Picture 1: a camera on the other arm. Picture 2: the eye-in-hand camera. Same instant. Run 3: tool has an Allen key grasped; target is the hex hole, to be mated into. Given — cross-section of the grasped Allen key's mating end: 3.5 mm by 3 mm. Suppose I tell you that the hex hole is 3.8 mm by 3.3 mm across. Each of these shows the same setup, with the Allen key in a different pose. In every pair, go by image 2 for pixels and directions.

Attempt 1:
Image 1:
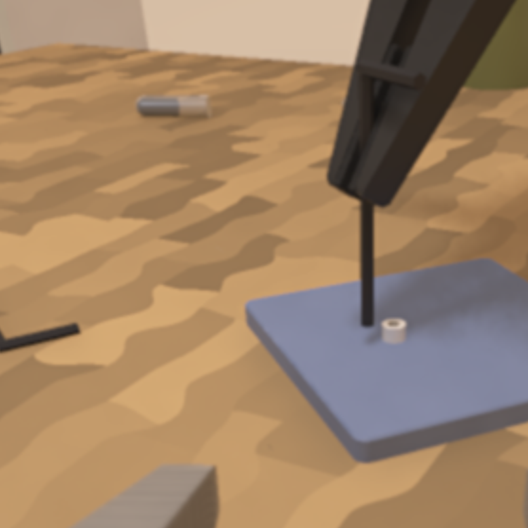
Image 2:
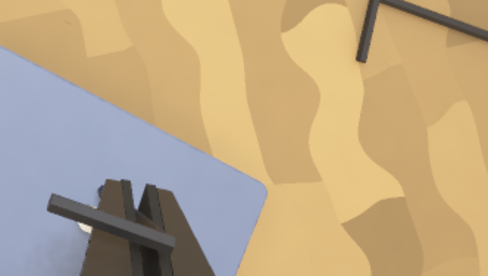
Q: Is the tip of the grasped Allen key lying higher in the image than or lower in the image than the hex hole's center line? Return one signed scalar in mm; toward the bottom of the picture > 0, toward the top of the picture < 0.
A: -7.1
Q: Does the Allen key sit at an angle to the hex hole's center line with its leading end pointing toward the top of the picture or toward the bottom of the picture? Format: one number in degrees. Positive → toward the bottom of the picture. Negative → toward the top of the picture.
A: -2
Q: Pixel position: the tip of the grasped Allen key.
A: (103, 191)

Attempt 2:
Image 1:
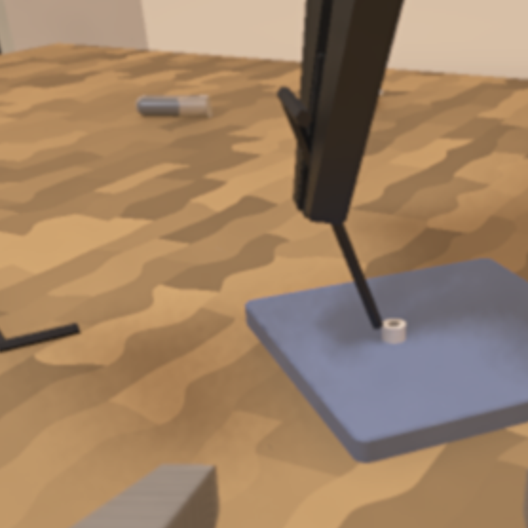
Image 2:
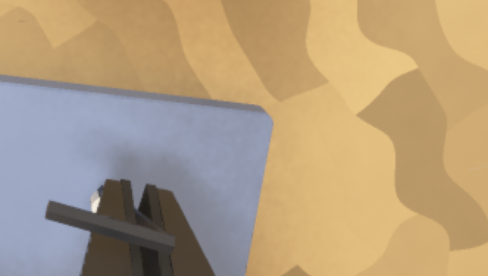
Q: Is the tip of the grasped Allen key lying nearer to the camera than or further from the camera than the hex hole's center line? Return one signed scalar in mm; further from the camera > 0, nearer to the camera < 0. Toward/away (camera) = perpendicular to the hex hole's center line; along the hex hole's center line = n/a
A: -5.1
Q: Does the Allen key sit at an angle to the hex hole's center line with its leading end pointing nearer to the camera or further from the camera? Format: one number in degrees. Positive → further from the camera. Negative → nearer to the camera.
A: +18
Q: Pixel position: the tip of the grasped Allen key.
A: (103, 191)

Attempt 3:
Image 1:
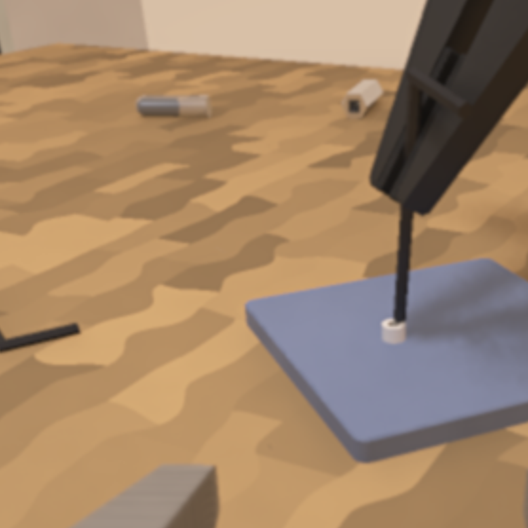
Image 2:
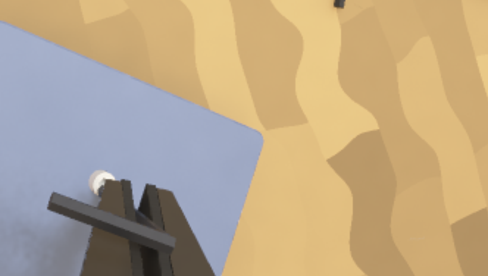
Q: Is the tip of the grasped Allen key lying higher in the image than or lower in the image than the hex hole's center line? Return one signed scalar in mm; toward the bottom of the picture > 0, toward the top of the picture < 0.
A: +1.4
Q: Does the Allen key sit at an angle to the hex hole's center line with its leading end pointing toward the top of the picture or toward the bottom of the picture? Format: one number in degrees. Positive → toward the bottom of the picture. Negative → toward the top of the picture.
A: +3
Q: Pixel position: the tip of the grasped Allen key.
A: (103, 191)

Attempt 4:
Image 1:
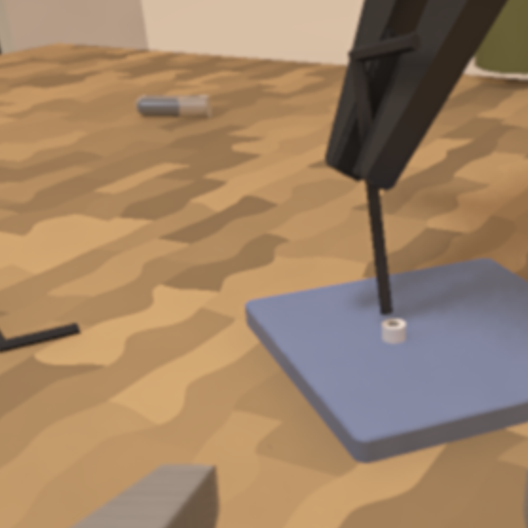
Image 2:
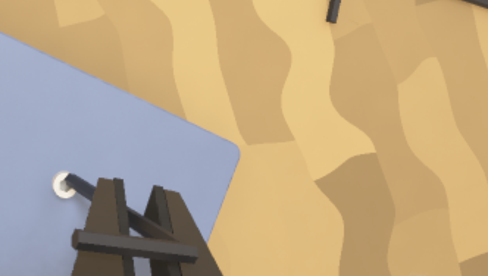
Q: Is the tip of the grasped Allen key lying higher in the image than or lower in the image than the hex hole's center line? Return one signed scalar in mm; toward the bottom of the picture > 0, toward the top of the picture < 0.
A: -2.0
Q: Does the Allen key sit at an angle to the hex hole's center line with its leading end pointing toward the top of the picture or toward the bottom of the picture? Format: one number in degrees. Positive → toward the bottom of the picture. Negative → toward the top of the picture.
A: -5
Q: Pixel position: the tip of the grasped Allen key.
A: (70, 179)

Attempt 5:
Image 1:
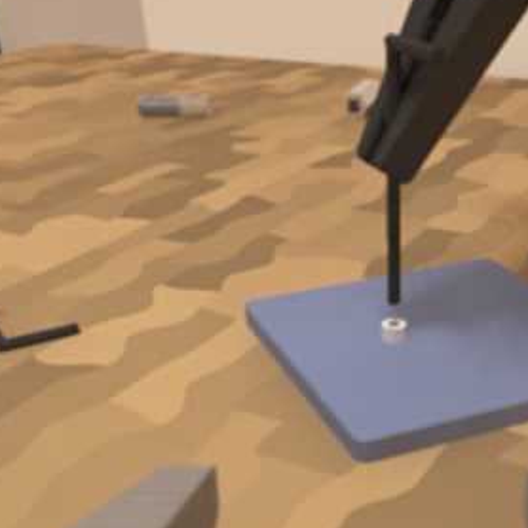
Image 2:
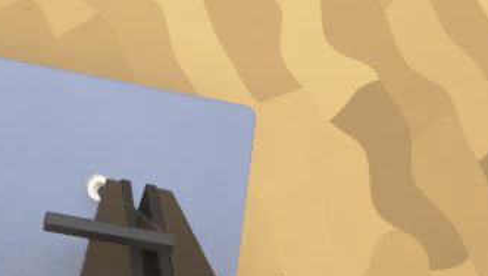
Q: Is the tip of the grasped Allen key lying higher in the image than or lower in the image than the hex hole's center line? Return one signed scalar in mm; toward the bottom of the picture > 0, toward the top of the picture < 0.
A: 0.0
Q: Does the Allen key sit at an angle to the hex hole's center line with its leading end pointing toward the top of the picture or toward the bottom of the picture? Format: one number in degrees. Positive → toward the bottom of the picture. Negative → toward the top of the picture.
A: 0
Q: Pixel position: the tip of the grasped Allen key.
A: (103, 191)
